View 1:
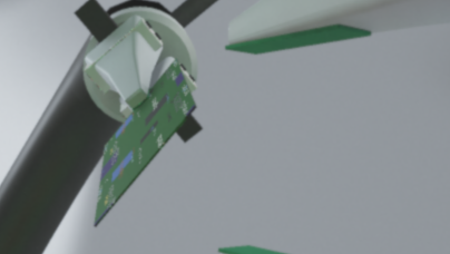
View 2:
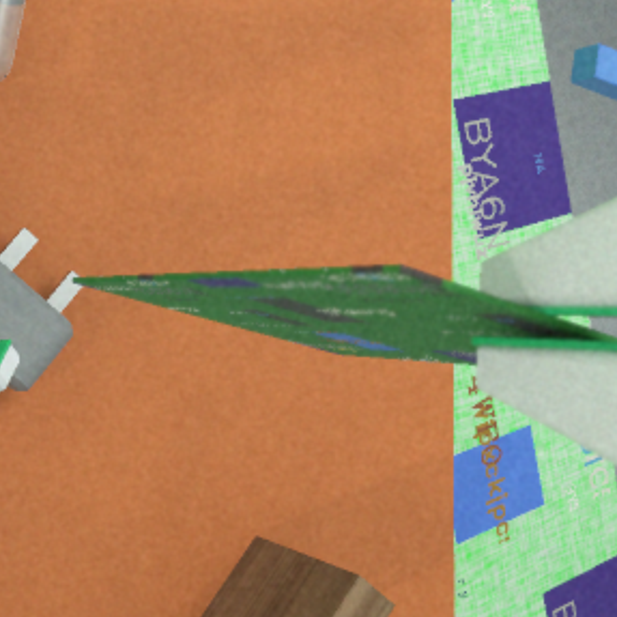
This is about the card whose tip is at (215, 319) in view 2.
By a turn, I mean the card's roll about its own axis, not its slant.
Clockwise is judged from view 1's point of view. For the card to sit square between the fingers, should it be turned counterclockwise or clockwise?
Clockwise
